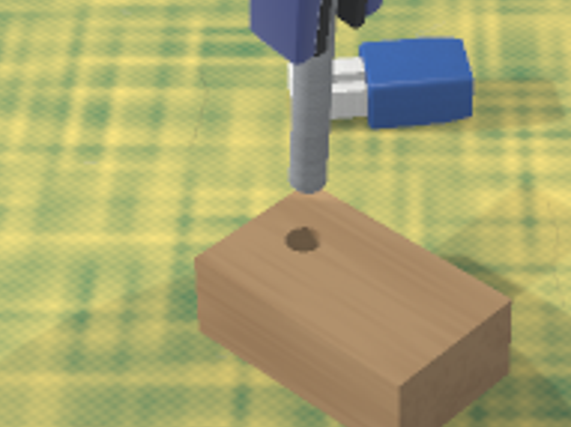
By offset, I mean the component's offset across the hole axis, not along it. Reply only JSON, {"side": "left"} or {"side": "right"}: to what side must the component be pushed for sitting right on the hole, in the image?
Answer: {"side": "left"}

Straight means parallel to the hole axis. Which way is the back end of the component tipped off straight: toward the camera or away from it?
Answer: The back end is tipped toward the camera.

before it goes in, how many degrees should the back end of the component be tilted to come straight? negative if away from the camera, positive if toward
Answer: -9.8°

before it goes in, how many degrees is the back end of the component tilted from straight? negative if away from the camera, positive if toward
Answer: +9.8°

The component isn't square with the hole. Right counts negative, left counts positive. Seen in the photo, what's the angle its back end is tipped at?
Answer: -2.8°

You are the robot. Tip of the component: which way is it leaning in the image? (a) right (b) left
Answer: b

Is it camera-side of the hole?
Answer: Yes.

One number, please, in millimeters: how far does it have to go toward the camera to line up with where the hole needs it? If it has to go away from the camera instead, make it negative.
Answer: -7 mm

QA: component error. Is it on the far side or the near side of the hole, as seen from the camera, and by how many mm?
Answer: Near side, 7 mm
